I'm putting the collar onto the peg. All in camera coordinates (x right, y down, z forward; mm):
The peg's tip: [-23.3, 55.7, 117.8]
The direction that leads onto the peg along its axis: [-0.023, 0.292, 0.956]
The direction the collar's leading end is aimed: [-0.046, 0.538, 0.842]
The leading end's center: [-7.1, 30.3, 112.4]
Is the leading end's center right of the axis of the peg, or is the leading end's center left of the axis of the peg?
right
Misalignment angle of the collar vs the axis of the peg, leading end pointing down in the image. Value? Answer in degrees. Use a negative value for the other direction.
16
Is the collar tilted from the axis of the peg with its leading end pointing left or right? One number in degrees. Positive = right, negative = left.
-1
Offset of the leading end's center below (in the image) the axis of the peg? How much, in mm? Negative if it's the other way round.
-23
